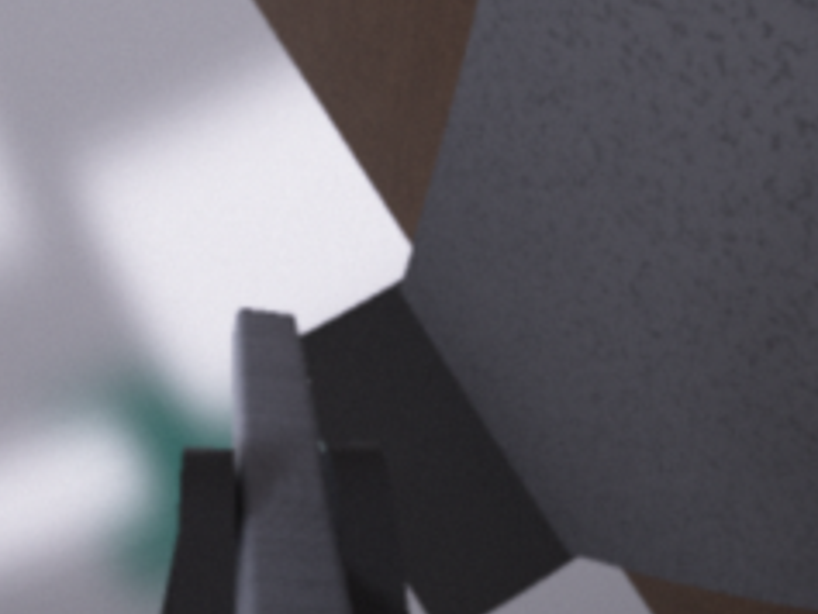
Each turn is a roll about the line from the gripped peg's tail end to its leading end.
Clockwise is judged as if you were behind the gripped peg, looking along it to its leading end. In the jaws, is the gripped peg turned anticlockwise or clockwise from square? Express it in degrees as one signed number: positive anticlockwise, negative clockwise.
-9

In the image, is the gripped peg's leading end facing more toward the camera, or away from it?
away

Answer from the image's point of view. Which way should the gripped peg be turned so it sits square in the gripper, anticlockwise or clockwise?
anticlockwise

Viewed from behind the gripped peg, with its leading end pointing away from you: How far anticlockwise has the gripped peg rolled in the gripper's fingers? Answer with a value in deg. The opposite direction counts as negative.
-9
